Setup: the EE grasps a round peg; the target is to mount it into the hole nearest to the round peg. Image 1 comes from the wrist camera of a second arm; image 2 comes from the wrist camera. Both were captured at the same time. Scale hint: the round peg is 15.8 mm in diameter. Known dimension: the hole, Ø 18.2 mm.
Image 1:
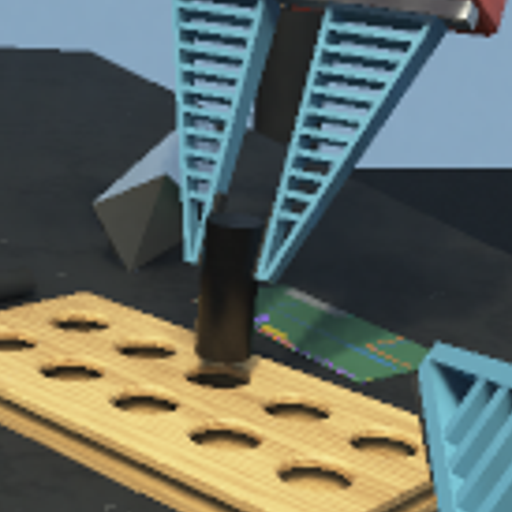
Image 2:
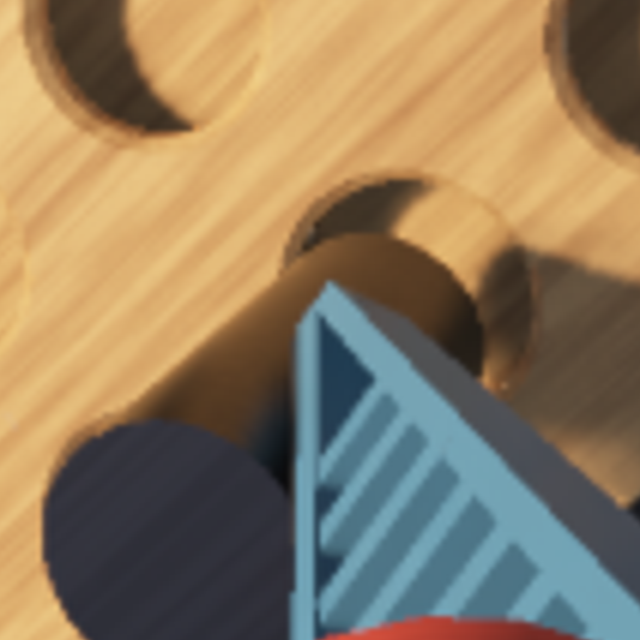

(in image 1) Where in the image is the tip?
(223, 353)
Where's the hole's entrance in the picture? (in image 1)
(218, 375)
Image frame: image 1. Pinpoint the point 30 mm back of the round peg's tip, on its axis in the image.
(231, 249)
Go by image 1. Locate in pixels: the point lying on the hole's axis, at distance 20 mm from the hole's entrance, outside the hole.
(223, 307)
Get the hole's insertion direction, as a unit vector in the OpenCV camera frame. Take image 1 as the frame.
[-0.10, 0.94, 0.32]
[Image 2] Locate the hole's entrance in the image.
(408, 302)
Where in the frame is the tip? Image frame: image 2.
(375, 340)
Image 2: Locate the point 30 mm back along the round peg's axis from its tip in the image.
(226, 501)
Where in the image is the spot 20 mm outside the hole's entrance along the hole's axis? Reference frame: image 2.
(324, 392)
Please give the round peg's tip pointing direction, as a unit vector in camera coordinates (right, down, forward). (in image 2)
[0.34, -0.17, 0.93]
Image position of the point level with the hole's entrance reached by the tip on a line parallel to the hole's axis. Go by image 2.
(401, 312)
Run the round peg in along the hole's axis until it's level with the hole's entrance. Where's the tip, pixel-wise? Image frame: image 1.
(221, 376)
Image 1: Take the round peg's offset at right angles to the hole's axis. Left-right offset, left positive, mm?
-0.8 mm
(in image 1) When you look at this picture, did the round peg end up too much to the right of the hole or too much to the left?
right
